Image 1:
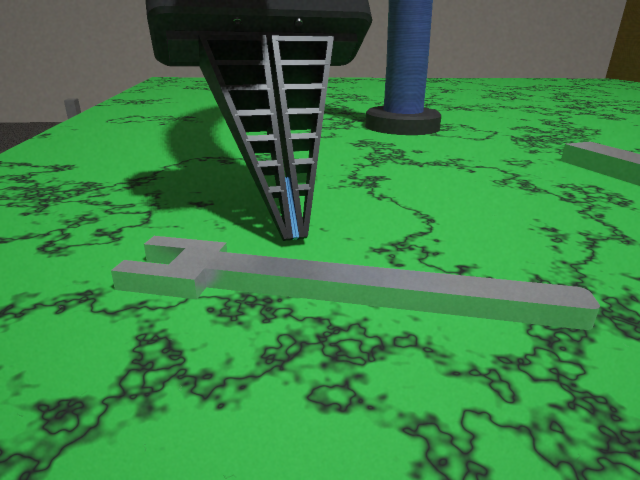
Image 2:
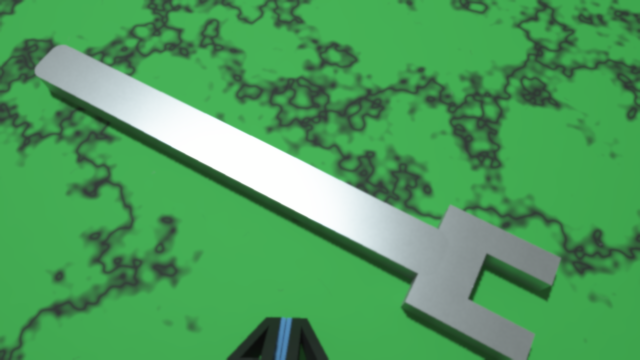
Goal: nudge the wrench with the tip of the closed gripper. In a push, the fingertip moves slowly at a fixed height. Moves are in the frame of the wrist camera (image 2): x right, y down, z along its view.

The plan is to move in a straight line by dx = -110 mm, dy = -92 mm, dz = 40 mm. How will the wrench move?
It slides along with almost no turn.
